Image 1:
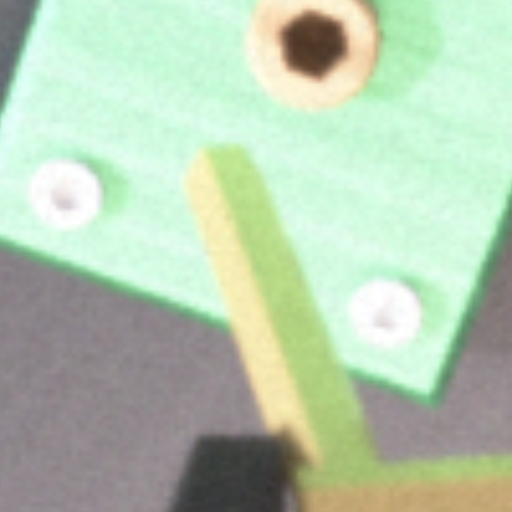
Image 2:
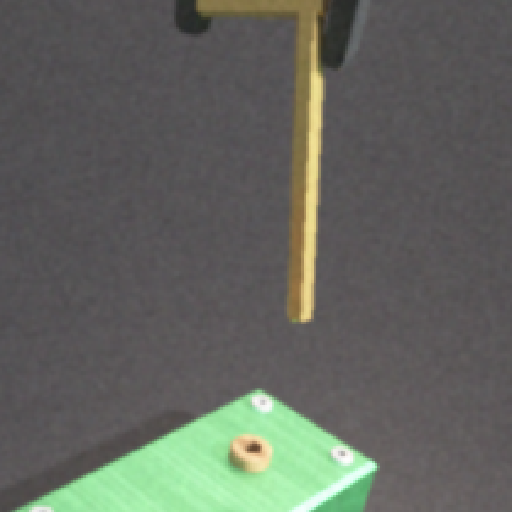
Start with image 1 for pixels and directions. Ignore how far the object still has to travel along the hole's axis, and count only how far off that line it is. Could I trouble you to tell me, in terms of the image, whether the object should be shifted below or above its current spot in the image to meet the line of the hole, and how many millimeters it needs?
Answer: Above, 1 mm
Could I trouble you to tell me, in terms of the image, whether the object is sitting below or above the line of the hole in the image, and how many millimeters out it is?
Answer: Below, 1 mm
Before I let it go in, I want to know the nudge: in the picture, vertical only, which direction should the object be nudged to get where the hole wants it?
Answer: Up
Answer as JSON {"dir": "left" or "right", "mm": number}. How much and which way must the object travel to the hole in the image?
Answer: {"dir": "right", "mm": 3}
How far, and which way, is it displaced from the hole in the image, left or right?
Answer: 3 mm left
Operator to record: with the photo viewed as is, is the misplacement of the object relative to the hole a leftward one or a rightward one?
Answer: Leftward
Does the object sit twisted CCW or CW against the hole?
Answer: It sits twisted 21° CCW.
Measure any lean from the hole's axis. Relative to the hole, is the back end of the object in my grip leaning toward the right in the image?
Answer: Yes
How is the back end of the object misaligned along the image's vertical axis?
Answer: Tilted down
